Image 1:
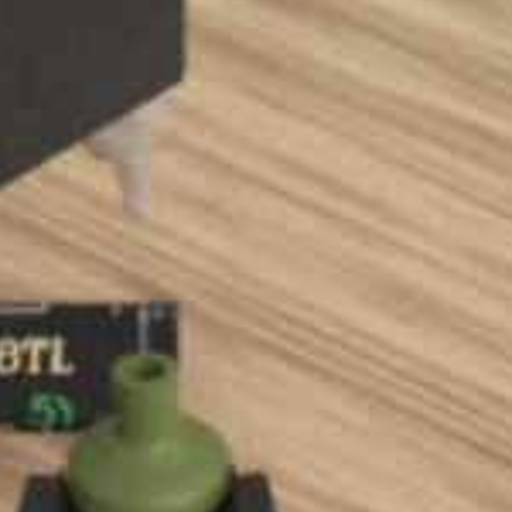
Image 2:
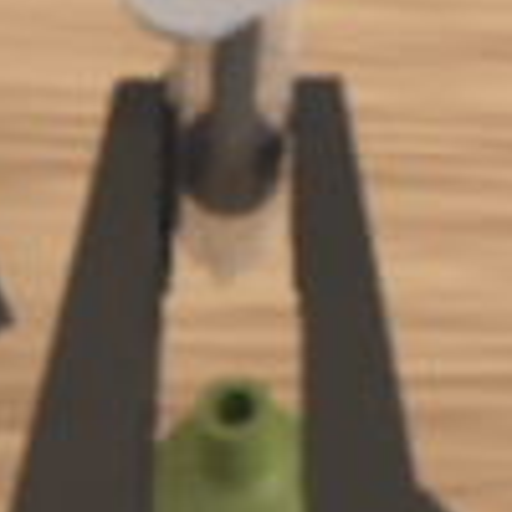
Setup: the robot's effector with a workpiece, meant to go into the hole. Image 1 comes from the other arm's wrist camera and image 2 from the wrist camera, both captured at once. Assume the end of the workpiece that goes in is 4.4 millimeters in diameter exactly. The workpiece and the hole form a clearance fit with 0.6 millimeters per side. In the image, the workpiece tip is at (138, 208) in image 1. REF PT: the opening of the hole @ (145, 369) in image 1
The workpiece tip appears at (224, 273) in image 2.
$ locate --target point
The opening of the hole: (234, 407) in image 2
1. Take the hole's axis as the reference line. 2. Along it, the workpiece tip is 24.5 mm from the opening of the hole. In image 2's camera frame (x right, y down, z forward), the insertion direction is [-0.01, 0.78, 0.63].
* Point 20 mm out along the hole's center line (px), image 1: (140, 241)
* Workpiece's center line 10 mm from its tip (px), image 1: (127, 144)
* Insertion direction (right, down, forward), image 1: [0.00, 0.83, 0.55]
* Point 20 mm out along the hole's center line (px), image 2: (228, 300)
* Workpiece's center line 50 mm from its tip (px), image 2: (236, 29)
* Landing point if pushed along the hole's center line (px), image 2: (231, 405)
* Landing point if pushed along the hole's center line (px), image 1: (144, 368)

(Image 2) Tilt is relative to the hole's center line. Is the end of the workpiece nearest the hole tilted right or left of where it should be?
left

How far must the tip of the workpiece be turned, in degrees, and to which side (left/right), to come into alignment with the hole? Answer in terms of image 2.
3 degrees, right

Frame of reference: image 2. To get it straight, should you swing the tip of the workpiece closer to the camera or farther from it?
closer

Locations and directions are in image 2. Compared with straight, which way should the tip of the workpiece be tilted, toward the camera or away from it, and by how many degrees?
Toward the camera, 15°

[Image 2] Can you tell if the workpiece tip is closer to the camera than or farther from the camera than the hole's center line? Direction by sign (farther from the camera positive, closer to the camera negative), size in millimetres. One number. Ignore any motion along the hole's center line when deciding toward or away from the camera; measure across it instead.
0.2

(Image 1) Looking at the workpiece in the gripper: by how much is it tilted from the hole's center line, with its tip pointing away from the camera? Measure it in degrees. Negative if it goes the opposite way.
14

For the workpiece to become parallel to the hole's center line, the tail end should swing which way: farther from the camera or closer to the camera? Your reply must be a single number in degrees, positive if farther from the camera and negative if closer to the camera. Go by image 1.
14

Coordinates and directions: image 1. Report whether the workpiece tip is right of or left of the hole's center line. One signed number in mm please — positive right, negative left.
-0.2
